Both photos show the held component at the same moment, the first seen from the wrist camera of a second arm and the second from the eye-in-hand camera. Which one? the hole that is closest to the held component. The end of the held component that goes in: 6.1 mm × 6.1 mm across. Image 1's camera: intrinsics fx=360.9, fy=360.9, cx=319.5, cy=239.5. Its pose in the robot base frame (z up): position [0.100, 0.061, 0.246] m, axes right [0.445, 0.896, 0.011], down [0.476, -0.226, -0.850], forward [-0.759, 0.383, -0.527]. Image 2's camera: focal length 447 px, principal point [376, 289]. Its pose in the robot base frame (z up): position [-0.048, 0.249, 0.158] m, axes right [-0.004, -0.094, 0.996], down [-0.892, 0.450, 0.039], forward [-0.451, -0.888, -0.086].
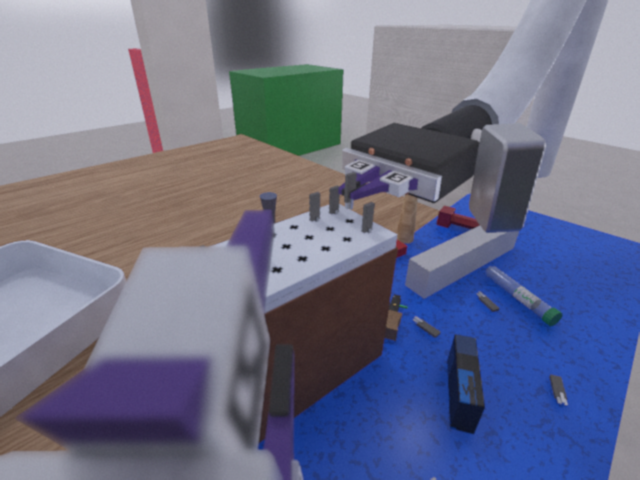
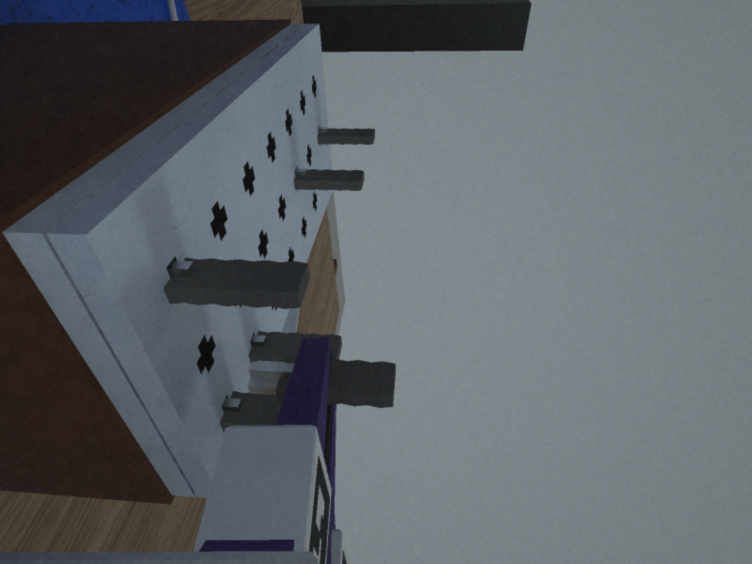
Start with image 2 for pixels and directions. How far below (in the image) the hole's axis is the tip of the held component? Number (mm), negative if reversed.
3.6

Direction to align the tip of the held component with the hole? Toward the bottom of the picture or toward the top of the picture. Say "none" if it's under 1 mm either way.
up

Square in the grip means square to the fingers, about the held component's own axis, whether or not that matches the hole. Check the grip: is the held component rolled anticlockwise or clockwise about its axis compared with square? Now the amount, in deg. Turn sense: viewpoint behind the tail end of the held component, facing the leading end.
6° clockwise

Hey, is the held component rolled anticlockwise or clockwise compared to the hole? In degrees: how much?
1° clockwise

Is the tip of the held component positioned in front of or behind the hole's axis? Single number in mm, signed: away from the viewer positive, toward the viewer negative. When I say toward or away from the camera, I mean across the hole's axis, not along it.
1.3
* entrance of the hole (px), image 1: [349, 221]
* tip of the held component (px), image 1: [349, 207]
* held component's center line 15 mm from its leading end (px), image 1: [350, 188]
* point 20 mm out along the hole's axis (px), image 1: [351, 196]
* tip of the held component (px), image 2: [253, 376]
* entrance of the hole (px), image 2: [206, 354]
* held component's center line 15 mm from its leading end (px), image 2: [333, 381]
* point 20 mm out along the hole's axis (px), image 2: [312, 359]
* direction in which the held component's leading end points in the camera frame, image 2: [-1.00, -0.04, 0.09]
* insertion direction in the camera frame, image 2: [-1.00, -0.04, 0.09]
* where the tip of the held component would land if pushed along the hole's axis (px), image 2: [207, 374]
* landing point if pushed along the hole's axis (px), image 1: [348, 218]
